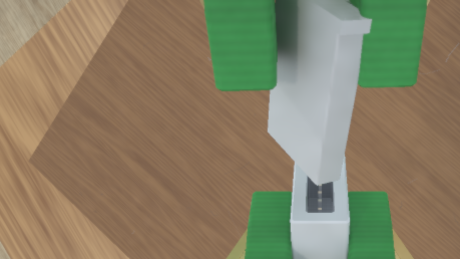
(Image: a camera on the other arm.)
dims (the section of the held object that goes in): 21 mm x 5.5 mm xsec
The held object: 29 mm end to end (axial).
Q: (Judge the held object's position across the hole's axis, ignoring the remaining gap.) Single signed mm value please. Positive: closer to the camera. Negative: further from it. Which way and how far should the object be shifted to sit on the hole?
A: -4.0
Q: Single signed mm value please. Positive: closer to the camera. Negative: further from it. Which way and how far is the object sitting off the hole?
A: 4.0
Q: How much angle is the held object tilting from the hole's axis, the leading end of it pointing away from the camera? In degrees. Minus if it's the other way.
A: 0
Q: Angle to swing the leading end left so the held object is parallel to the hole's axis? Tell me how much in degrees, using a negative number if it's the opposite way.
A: -7
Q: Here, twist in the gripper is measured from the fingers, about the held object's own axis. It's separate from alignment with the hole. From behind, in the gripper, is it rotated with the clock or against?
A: against
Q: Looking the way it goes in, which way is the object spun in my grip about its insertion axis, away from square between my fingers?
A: Counterclockwise
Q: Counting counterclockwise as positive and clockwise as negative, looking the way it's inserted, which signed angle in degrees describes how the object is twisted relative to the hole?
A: 31°
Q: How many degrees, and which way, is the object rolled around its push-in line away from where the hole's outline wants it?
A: 31° counterclockwise.
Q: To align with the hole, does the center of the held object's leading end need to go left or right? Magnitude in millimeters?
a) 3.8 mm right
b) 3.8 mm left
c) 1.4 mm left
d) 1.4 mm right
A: a
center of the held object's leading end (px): (301, 155)
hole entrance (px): (320, 182)
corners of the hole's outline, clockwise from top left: (307, 157), (332, 157), (334, 212), (305, 212)
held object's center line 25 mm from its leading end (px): (317, 25)
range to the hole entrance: 10.6 cm
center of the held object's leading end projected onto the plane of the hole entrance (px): (302, 193)
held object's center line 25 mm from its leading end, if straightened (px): (297, 23)
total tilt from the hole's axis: 7°
